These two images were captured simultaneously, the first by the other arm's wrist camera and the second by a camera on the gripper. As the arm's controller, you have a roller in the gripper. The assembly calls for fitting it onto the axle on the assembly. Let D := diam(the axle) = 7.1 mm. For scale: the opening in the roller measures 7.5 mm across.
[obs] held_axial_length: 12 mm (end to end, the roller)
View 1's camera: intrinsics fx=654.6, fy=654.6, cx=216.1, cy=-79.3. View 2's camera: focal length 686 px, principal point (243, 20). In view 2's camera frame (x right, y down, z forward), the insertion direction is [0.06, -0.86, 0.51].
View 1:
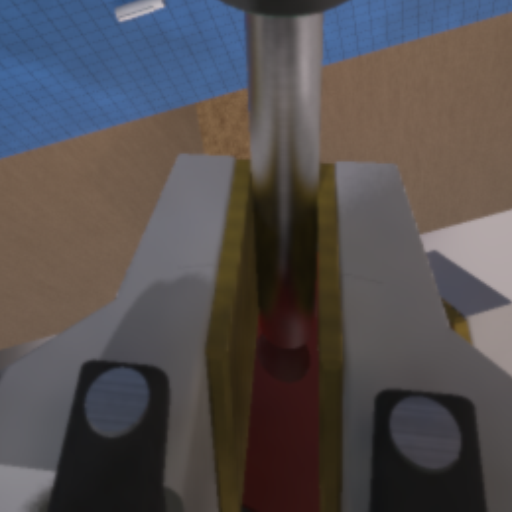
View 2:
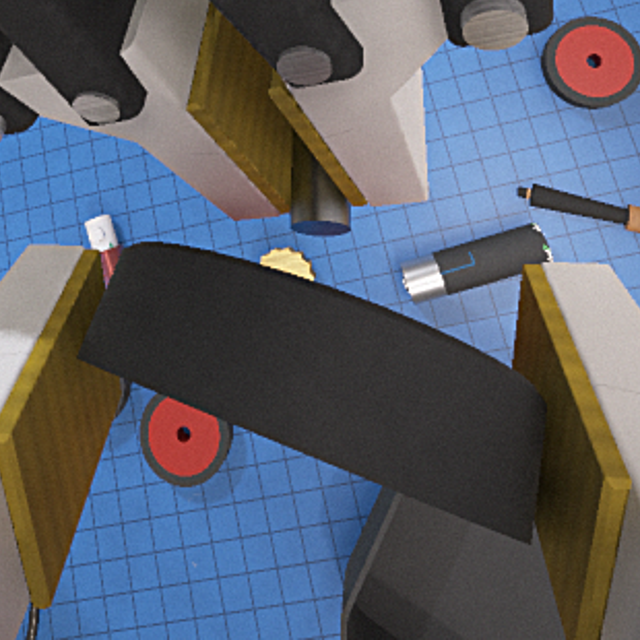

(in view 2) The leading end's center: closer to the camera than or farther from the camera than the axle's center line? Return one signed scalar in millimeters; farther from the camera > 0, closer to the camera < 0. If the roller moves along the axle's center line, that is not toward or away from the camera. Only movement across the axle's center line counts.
+1.2
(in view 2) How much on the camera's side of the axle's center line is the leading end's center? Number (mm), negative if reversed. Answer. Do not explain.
-1.2
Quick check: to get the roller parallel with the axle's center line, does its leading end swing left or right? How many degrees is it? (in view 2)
left, 16°
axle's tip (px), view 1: (286, 319)
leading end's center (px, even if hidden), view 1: (283, 353)
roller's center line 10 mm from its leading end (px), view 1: (265, 396)
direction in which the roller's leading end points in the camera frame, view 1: [0.21, -0.89, -0.41]
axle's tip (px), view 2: (320, 228)
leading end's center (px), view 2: (319, 324)
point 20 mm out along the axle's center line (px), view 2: (320, 426)
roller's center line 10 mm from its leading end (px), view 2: (292, 422)
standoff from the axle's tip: 10.2 mm
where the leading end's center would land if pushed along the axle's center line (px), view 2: (319, 231)
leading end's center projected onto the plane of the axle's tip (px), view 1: (282, 310)
